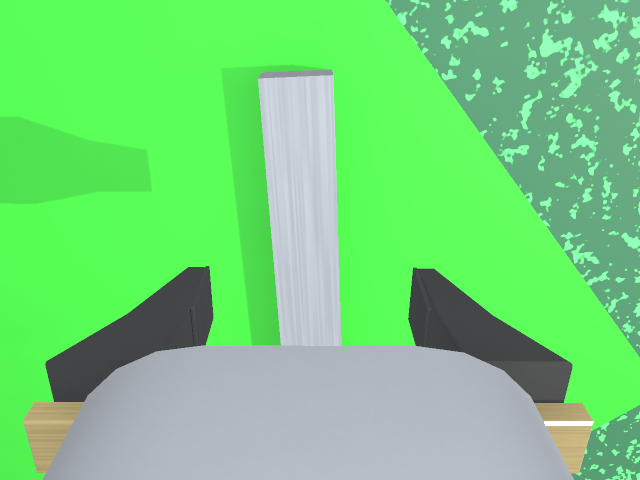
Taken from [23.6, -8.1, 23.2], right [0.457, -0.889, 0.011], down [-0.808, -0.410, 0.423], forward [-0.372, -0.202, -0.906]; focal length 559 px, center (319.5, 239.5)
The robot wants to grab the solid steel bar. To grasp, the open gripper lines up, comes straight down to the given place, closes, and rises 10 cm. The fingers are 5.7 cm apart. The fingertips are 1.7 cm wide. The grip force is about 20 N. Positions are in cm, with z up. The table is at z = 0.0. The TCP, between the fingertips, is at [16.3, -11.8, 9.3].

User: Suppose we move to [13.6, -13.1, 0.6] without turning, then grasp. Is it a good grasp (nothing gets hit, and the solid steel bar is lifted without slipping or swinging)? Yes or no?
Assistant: Yes
